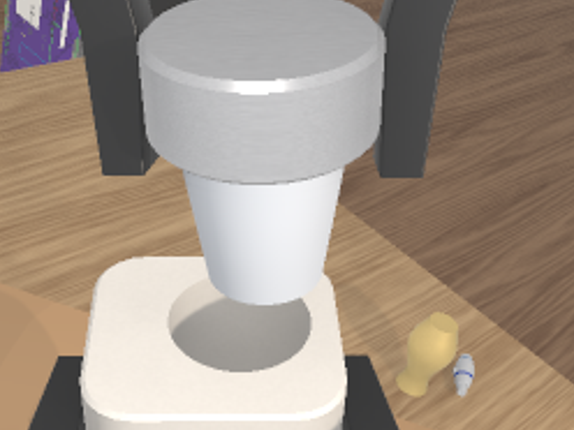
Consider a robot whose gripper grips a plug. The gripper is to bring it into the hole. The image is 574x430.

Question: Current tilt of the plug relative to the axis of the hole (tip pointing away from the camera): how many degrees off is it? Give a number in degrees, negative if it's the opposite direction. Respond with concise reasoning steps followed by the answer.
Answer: If it were straight, the plug would be seen about 50° from end-on
It's seen about 53° from end-on
Its rear end leans 53 - 50 = 3° further from the camera, so its tip points nearer to the camera
Answer: -3
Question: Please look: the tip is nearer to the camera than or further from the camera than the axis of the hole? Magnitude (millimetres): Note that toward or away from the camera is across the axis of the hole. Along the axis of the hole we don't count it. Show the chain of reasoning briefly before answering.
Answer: Tip at (265,268), hole at (239,319)
Gap along the axis ≈ 12.2 mm
Pushed straight in, it lands at (262,328)
Its miss has a component of 7.5 px nearer to the camera
Scale that way ≈ 4.37 px/mm
Offset = 7.5 / 4.37 = 1.7 mm
Answer: Nearer, 1.7 mm
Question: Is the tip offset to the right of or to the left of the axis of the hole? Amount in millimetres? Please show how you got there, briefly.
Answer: Tip at (265,268), hole at (239,319)
Gap along the axis ≈ 12.2 mm
Pushed straight in, it lands at (262,328)
Its miss has a component of 23.0 px to the right
Scale that way ≈ 6.34 px/mm
Offset = 23.0 / 6.34 = 3.6 mm
Answer: Right, 3.6 mm
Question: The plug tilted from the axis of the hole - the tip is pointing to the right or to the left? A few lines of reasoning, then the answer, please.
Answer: Tip at (265,268)
30 mm back along its center line: (261,84)
If it were straight, that would be at (273,90)
The difference has a component of 11.8 px to the left
At about 7.75 px/mm, that's 11.8 / 7.75 = 1.5 mm
Its rear end leans asin(1.5 / 30) = 3° that way, so its tip points to the right
Answer: Right
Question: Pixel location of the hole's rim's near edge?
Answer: (237,372)
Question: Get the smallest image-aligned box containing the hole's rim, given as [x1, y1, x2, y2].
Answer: [168, 273, 311, 371]
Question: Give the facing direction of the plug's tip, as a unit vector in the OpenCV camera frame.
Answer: [0.04, 0.81, 0.58]
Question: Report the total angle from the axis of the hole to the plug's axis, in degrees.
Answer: 4°
